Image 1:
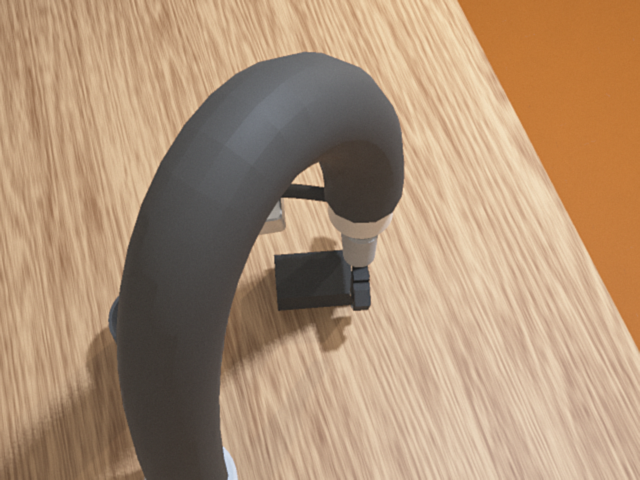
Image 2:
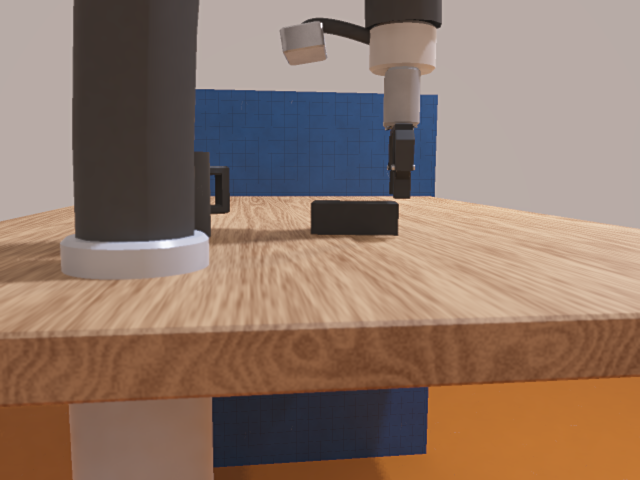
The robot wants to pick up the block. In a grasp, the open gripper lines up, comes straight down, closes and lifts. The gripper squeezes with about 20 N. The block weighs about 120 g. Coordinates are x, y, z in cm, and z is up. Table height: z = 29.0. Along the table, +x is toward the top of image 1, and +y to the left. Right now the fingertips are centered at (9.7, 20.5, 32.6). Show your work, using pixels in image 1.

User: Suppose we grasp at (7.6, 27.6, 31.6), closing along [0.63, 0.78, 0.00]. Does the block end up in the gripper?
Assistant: Open fingertips: (263, 273) and (312, 309)
Their height above the table: 2.6 cm
Way in: clear.
The fingers overlap it by 0.4 cm from their tips.
They meet a corner or a slope.
That's too steep for friction to hold.
Answer: No
